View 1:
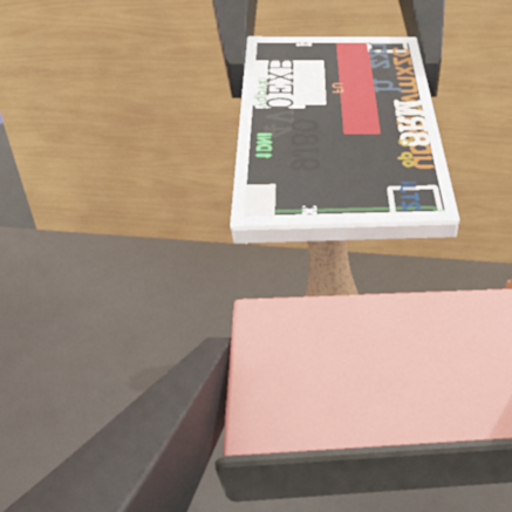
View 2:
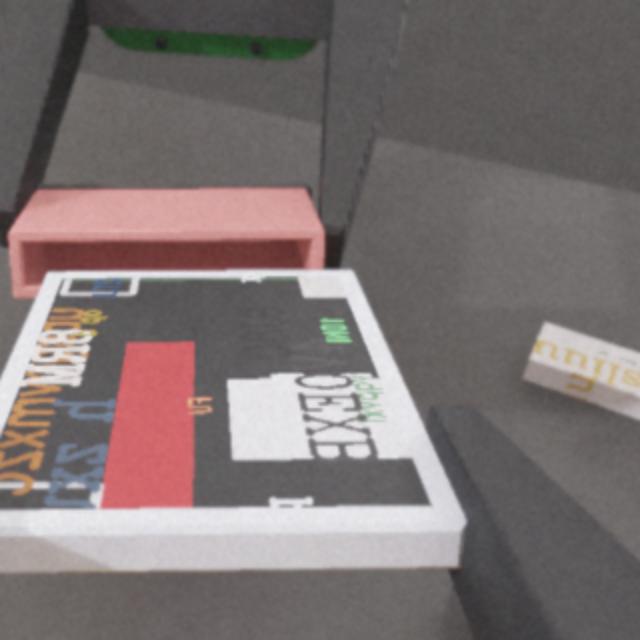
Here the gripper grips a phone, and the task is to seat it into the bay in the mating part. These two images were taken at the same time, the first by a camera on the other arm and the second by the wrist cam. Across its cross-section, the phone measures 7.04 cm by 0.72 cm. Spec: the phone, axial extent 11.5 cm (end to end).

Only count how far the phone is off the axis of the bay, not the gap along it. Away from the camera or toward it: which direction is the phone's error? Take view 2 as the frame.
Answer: Toward the camera.

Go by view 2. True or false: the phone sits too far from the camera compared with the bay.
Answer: False

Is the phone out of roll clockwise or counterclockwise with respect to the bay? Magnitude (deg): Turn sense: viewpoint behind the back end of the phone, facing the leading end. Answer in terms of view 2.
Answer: 0 degrees

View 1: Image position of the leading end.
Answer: x=347, y=233

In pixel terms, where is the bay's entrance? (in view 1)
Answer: x=382, y=313

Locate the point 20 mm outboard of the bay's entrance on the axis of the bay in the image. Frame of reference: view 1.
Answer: x=376, y=263

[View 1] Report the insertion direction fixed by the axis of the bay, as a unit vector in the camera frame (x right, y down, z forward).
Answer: [0.10, 0.78, -0.62]

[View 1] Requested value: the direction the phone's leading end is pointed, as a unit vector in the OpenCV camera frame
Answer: [0.10, 0.78, -0.62]

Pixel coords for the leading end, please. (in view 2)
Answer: x=200, y=285

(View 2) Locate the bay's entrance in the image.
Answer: x=167, y=264

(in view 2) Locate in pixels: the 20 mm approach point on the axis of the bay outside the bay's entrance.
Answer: x=165, y=288

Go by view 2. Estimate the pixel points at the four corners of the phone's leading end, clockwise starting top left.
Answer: x=52, y=275, x=347, y=273, x=346, y=295, x=54, y=297

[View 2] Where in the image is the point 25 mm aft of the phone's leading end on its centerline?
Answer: x=200, y=321

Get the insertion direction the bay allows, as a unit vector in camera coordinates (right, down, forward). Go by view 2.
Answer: [-0.02, -0.37, 0.93]

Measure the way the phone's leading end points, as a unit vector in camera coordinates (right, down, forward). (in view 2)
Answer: [-0.02, -0.37, 0.93]

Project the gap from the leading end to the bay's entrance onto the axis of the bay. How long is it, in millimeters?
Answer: 29.7 mm

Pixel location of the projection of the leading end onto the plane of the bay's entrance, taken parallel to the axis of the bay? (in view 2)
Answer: x=200, y=250

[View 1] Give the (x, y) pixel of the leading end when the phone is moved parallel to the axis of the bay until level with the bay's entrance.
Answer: x=352, y=306
